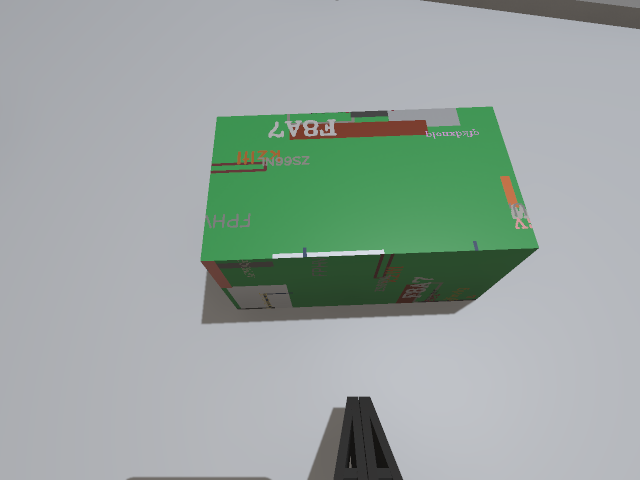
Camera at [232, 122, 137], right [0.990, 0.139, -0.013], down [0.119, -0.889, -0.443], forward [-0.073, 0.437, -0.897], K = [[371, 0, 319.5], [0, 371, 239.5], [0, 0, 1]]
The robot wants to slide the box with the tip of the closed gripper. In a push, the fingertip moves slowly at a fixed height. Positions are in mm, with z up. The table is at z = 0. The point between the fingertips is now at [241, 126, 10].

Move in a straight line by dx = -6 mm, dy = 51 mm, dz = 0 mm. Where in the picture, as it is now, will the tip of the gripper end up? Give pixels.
[354, 262]

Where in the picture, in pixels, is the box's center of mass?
[355, 215]

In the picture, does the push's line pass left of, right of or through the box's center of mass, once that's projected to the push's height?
Through it

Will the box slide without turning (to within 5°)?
Yes.

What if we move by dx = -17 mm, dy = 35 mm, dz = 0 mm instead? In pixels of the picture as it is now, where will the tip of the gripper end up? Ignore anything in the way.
[318, 300]

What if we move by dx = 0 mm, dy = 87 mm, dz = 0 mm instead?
[377, 182]
